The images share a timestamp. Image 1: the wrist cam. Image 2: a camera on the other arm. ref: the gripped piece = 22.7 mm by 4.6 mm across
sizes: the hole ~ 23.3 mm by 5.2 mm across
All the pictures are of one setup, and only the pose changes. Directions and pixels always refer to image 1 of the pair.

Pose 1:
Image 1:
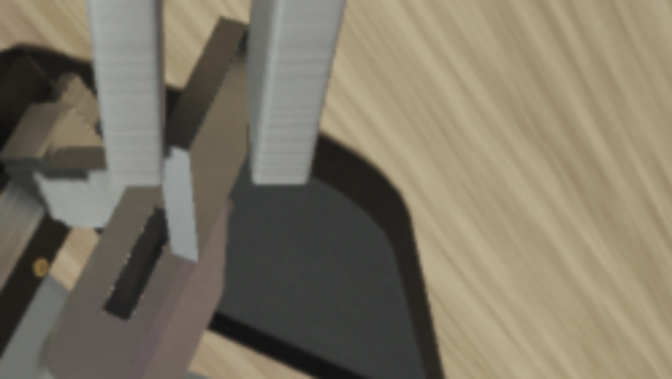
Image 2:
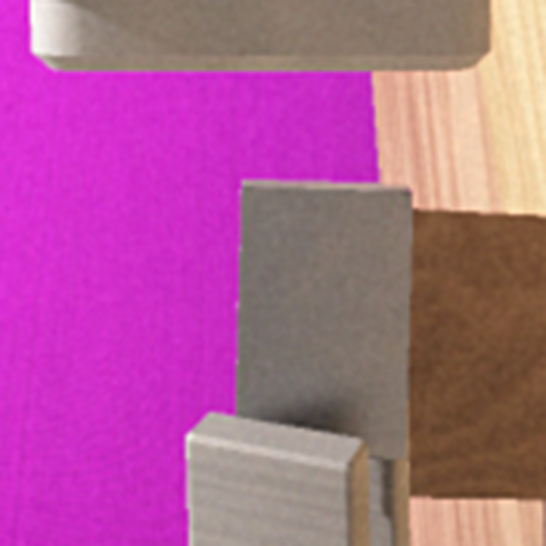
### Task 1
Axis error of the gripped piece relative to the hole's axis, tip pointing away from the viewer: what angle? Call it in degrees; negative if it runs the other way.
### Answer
+1
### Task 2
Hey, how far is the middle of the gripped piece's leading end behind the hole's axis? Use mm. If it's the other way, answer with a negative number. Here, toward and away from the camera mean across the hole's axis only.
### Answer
+2
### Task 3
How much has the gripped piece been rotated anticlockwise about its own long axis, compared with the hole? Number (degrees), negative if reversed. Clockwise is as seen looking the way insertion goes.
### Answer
+1
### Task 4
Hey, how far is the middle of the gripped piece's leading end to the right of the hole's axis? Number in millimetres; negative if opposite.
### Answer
+13

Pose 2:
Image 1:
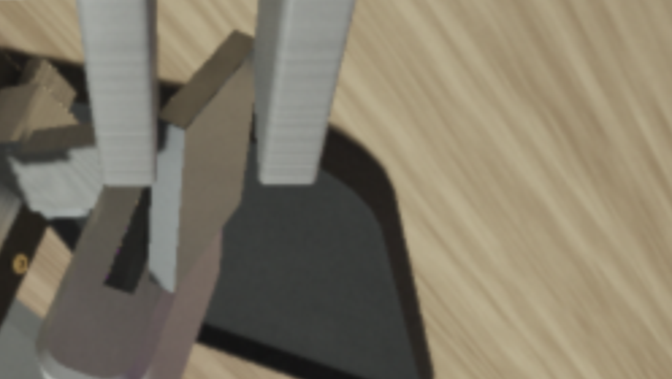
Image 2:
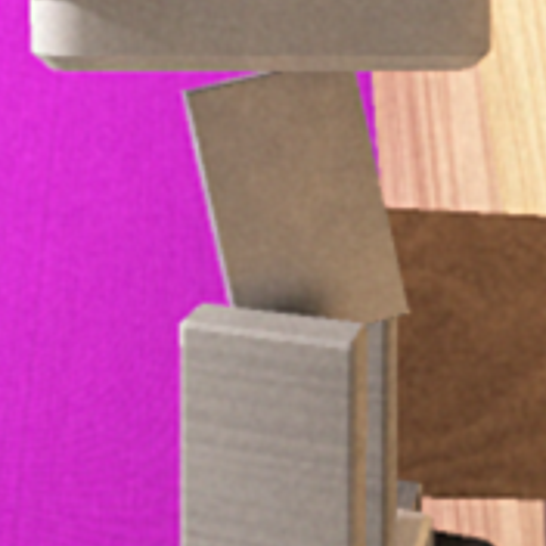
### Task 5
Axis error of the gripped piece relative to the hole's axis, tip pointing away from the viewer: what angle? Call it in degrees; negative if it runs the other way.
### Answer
-12
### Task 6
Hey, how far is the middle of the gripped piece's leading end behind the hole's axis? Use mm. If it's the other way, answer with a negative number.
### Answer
-4
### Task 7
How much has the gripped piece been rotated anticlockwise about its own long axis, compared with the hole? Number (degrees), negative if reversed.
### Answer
-12
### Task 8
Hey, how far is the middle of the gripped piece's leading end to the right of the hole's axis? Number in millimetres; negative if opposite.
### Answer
+9

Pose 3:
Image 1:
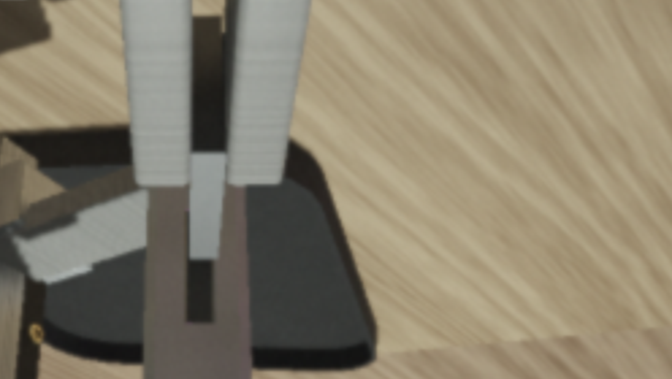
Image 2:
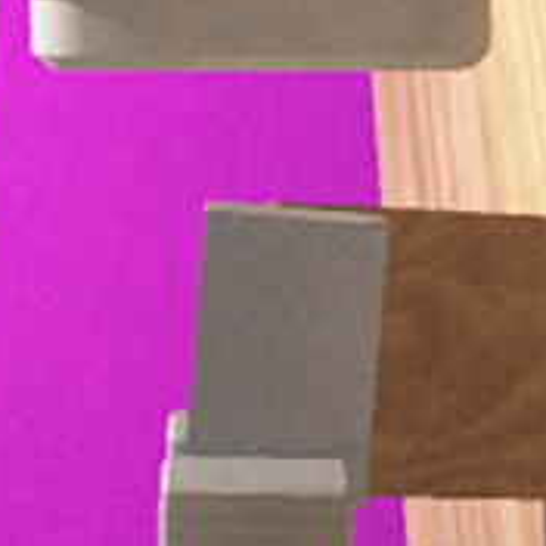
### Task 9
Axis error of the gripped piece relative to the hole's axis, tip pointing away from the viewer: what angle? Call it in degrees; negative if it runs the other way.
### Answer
+5
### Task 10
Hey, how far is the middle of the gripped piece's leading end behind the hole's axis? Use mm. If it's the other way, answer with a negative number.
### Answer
+3
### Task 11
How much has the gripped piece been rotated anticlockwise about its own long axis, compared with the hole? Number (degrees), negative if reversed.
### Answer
0
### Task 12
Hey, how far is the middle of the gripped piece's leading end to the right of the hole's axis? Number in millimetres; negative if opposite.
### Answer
0

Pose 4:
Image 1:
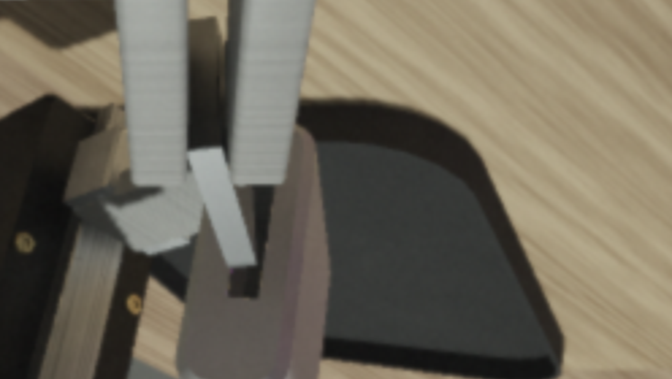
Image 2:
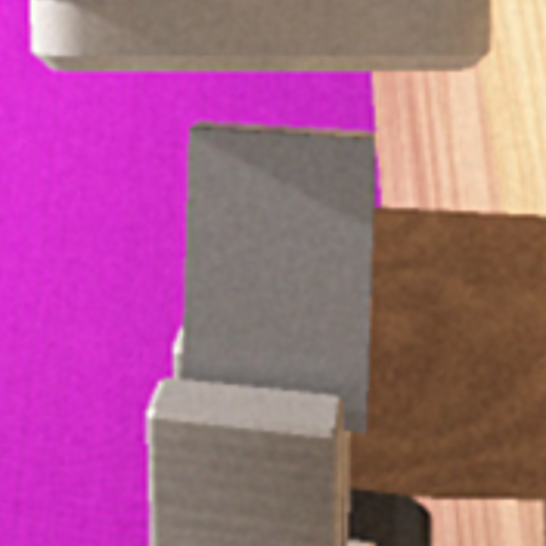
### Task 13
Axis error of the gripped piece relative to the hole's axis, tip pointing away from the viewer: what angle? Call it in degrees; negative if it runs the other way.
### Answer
+1
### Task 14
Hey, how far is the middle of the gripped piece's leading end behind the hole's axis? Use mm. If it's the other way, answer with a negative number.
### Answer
+2
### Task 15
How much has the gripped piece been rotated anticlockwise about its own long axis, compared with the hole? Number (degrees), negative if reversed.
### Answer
+10
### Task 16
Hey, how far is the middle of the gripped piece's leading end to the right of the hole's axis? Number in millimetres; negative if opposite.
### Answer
-1
